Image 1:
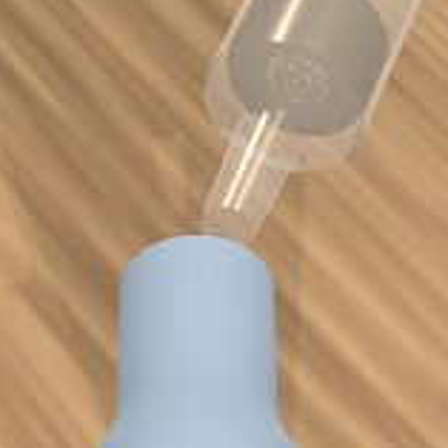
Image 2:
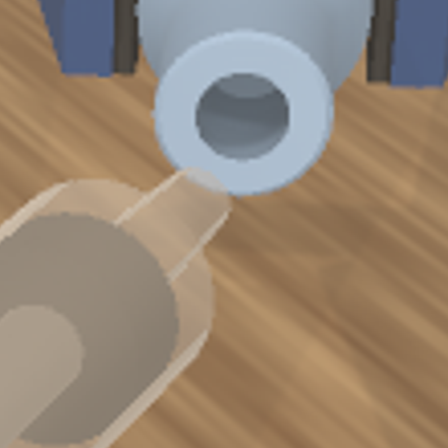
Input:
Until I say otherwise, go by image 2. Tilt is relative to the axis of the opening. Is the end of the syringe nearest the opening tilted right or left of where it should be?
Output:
right

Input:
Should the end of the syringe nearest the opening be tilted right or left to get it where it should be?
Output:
left

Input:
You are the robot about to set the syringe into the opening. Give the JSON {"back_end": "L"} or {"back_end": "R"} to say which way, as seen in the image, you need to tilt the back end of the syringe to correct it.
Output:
{"back_end": "R"}

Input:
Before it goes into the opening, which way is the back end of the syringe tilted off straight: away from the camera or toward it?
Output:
The back end is tilted 2° away from the camera.

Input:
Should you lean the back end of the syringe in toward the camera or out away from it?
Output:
toward

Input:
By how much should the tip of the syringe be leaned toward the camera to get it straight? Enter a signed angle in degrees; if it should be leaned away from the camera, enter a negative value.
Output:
-2°

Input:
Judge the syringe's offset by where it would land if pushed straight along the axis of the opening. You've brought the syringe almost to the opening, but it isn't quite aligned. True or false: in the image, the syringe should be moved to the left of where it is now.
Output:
False

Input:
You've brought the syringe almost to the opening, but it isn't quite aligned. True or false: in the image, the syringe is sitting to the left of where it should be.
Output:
True

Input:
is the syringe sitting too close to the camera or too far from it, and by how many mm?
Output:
too far from the camera, 3 mm

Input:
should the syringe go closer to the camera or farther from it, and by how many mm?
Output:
closer to the camera, 3 mm
